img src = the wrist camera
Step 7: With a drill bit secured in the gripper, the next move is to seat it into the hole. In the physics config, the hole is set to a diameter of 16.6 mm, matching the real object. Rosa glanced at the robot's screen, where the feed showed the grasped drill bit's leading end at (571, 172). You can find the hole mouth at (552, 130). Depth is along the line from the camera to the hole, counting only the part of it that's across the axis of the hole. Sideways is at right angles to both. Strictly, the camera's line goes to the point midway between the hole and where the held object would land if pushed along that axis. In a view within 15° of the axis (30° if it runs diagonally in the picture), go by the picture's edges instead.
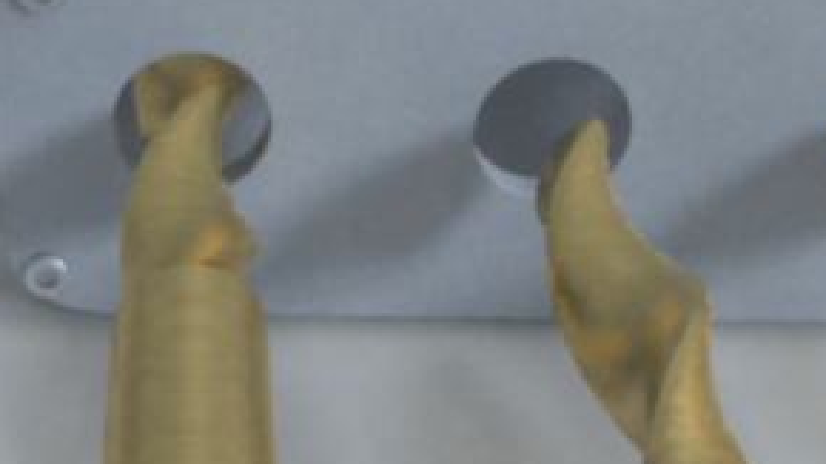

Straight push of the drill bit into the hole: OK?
Yes. It's lined up and straight, so push it straight in.
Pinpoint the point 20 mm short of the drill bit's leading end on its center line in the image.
(624, 290)
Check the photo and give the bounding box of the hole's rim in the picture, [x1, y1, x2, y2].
[473, 58, 632, 199]
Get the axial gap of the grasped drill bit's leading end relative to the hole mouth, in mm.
9.5
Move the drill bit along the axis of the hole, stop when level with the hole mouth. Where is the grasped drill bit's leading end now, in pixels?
(550, 127)
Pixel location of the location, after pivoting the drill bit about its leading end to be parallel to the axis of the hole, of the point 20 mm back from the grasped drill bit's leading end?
(624, 289)
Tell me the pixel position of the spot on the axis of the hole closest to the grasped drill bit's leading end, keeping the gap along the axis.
(573, 175)
